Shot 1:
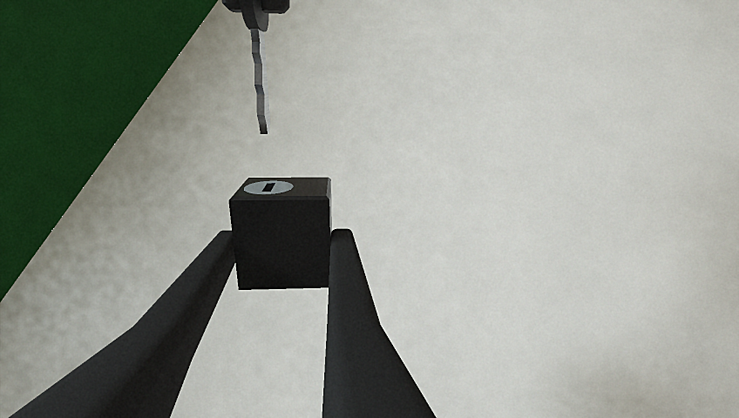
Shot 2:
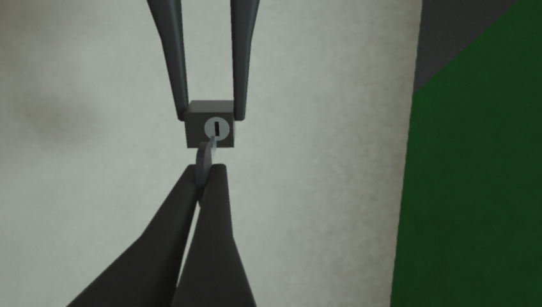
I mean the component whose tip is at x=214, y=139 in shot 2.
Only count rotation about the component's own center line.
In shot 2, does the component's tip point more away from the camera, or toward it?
away

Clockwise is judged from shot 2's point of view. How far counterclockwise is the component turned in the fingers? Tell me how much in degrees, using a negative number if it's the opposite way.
0

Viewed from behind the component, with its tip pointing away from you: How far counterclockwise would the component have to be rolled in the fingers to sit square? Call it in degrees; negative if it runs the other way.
0
